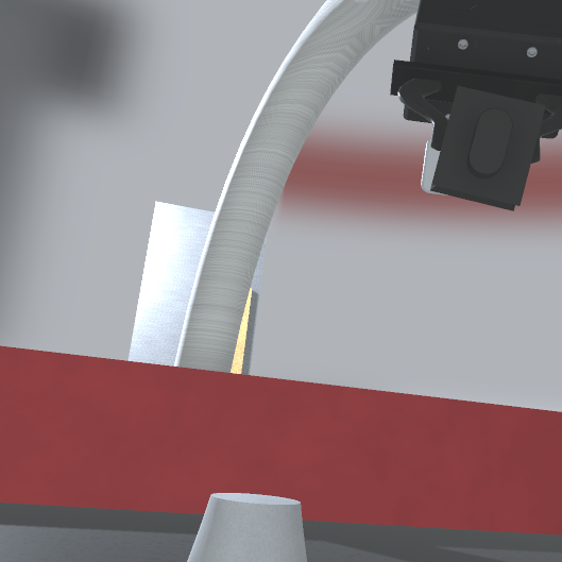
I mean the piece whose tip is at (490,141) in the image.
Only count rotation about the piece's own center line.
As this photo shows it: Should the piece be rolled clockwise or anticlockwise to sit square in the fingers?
Anticlockwise
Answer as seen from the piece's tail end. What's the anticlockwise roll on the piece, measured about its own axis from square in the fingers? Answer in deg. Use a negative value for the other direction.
6
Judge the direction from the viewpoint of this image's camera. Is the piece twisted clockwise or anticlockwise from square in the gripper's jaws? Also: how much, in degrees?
Clockwise, 6°
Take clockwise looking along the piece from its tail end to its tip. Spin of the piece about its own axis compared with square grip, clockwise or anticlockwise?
Anticlockwise
